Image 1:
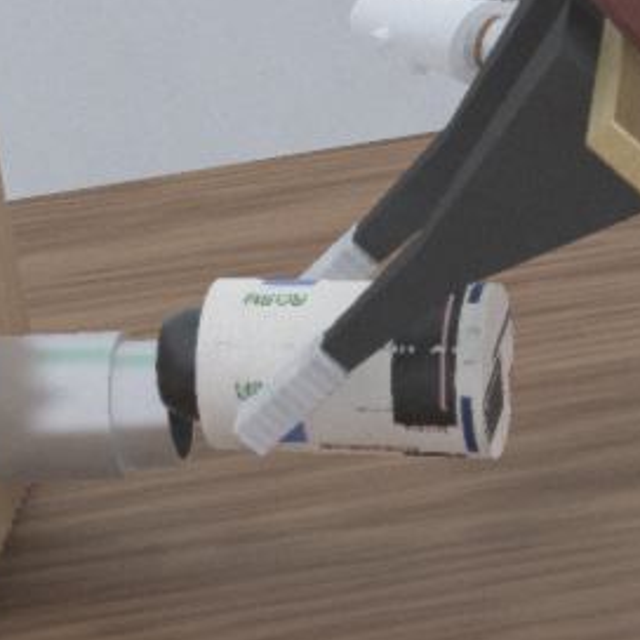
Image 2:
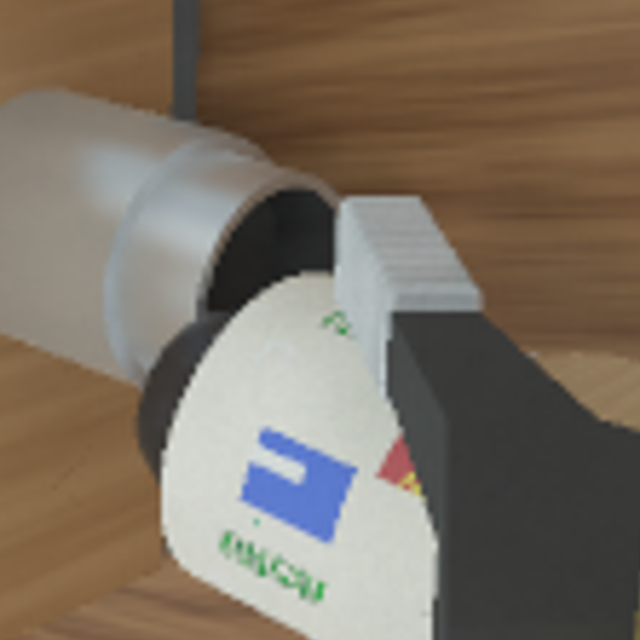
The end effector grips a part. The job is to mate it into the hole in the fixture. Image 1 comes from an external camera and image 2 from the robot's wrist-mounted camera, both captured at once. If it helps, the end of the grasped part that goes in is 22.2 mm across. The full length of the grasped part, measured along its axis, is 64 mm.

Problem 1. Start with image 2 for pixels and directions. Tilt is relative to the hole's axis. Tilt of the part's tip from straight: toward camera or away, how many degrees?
Toward, 4°
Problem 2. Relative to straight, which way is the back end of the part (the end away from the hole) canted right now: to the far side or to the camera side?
Far side
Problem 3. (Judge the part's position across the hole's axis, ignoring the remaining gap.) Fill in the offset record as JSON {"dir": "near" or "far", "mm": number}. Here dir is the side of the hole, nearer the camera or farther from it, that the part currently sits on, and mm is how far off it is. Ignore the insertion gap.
{"dir": "near", "mm": 8.1}
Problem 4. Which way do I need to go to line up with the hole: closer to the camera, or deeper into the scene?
Deeper into the scene.
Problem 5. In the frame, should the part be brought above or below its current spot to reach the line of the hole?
Above
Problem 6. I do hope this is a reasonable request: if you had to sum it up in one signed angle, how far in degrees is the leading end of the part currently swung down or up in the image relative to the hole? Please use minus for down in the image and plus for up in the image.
+3°
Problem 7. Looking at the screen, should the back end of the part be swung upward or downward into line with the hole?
upward
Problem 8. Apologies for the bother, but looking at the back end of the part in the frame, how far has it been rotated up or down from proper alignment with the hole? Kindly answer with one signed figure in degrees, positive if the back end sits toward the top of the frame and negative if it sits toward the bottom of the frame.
-3°
